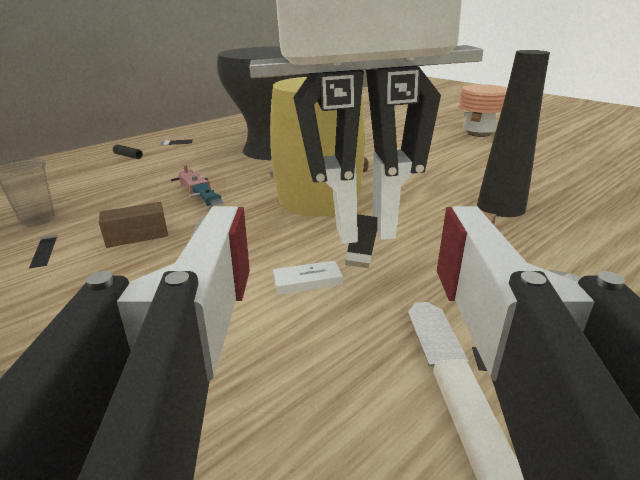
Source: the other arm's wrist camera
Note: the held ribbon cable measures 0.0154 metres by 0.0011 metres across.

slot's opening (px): [312, 271]
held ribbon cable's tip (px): [356, 266]
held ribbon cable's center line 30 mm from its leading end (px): [365, 226]
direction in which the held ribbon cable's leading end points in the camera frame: [-0.12, 0.84, 0.53]
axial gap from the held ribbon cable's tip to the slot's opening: 1.6 mm
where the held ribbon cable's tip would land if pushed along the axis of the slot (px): [356, 268]

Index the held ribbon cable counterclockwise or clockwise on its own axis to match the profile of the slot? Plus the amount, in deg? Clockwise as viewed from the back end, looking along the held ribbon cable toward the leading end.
counterclockwise, 17 degrees

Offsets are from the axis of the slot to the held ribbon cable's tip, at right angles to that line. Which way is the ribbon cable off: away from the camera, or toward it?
away

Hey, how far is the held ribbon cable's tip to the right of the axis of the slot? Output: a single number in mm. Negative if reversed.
27.8

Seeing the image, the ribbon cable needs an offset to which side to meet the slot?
The left

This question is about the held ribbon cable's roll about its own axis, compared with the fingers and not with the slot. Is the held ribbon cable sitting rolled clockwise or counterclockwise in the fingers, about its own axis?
clockwise
